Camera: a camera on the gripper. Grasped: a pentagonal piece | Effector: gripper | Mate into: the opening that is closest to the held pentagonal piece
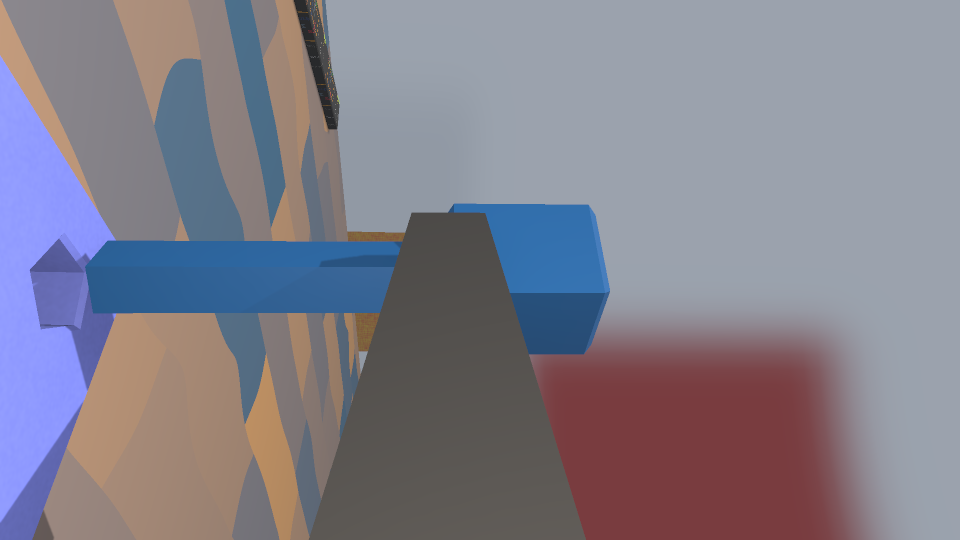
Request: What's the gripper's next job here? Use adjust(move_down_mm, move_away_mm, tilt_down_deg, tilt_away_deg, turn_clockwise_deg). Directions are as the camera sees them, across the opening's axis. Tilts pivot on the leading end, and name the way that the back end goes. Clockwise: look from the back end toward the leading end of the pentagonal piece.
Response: adjust(1.0, -3.9, 1, 2, -1)
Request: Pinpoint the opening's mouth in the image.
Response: (63, 287)
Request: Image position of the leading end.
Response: (106, 280)
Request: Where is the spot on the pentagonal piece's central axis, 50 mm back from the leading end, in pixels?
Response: (483, 280)
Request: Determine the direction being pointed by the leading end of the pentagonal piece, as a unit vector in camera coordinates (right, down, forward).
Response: [-1.00, 0.00, -0.05]
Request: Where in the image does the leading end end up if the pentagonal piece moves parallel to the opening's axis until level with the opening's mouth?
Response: (80, 279)
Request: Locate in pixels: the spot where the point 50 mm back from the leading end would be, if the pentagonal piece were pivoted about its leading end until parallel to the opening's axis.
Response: (482, 285)
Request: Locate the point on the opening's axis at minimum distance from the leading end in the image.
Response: (90, 287)
